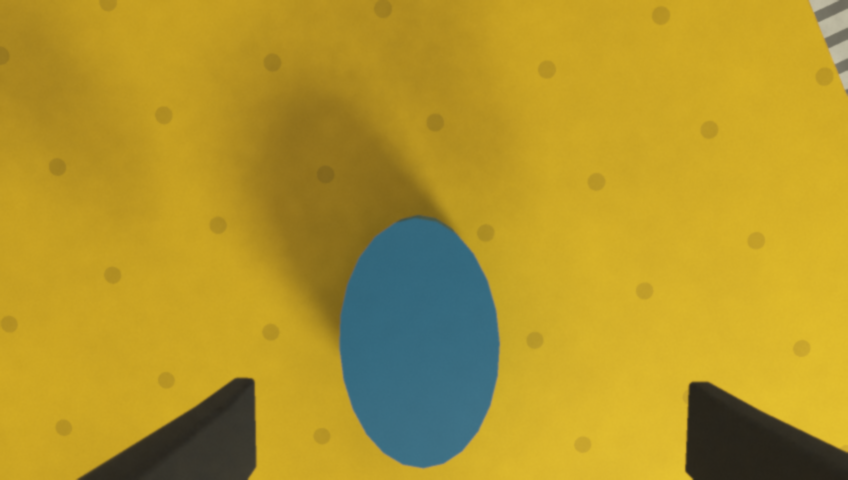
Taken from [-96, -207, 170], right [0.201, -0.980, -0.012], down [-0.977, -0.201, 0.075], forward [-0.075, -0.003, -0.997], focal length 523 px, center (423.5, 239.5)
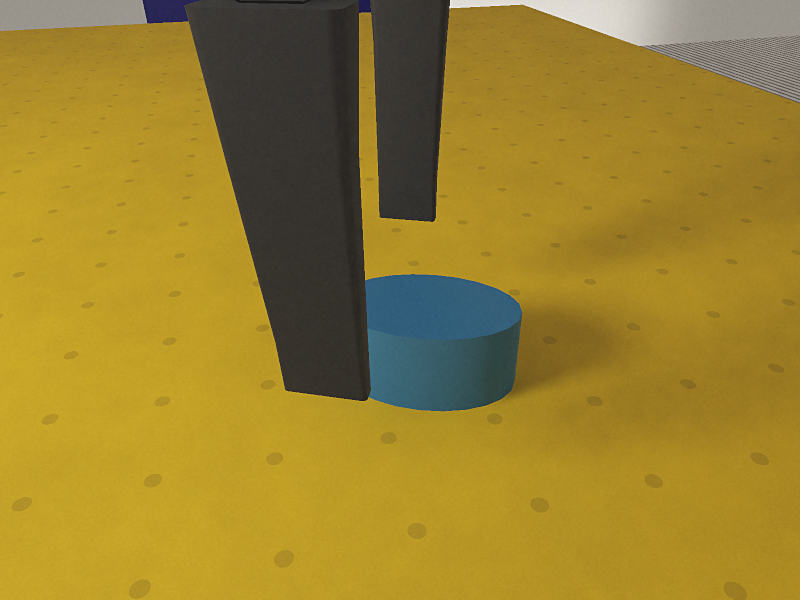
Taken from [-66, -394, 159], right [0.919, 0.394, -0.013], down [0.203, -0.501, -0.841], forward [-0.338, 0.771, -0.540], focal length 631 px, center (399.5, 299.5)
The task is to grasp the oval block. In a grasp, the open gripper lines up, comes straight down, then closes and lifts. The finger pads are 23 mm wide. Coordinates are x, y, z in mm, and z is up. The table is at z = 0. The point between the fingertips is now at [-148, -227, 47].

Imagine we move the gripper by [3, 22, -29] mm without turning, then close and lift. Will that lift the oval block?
Yes

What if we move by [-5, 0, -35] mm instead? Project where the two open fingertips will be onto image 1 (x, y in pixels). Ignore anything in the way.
[290, 392] and [627, 394]

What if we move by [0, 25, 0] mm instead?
[156, 403] and [586, 407]

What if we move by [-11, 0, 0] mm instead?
[247, 468] and [675, 472]

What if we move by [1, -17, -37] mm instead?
[347, 383] and [682, 386]

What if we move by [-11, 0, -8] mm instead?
[258, 451] and [661, 455]
